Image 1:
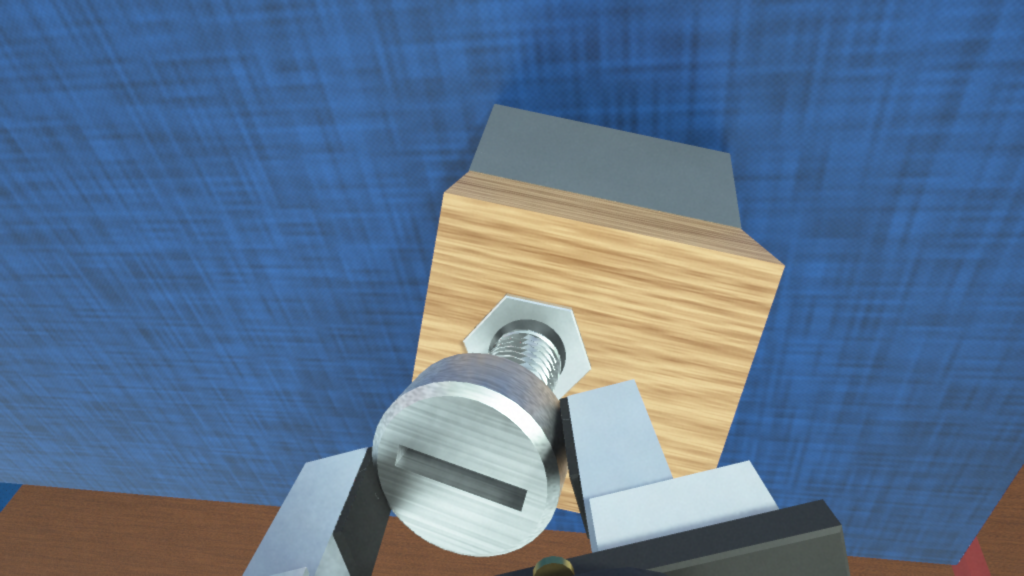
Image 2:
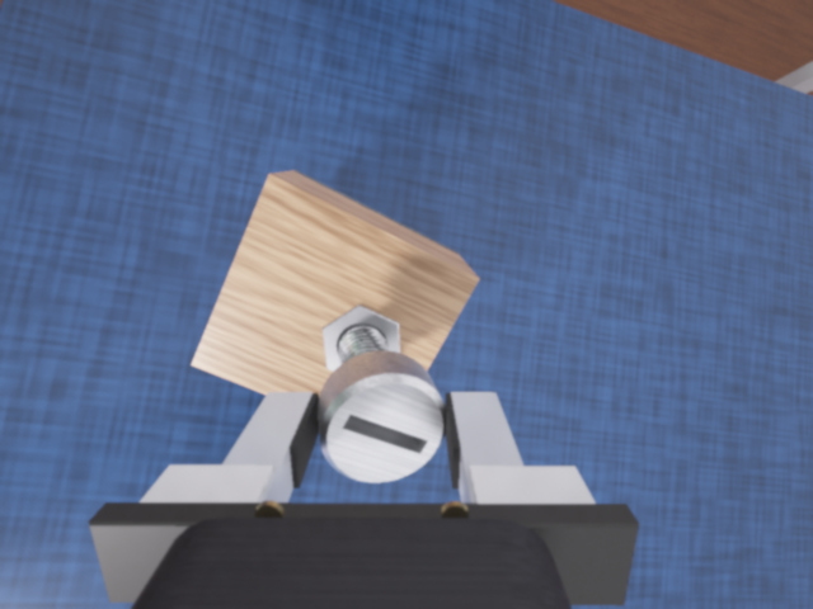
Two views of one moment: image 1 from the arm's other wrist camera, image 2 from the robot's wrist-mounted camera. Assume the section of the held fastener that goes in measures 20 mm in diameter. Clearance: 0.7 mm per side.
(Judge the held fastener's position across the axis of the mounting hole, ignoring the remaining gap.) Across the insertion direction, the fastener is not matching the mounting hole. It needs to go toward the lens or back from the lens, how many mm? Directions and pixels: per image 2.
Back from the lens, 1 mm.
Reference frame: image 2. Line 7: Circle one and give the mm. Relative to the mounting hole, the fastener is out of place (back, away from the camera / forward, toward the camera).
Forward, toward the camera, 1 mm
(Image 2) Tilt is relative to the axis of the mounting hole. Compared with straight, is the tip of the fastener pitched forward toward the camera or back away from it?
The tip is pitched forward toward the camera.
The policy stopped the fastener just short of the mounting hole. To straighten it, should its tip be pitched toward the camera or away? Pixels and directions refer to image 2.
Its tip should be pitched away from the camera.
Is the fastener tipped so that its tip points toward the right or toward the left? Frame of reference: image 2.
Its tip points toward the left.
